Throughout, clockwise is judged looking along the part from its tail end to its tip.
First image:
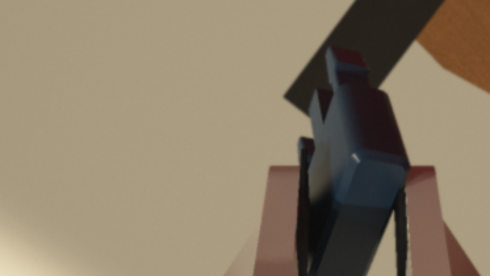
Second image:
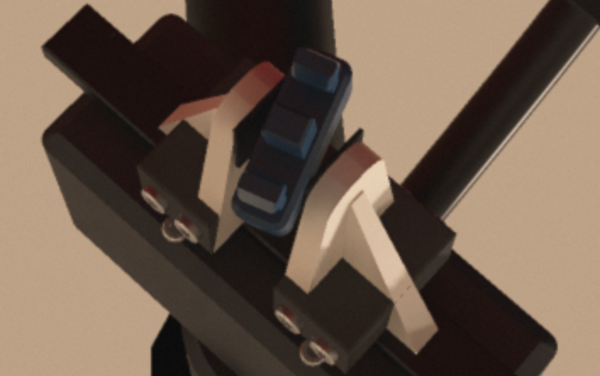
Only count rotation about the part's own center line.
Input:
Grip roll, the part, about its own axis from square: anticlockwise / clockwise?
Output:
clockwise
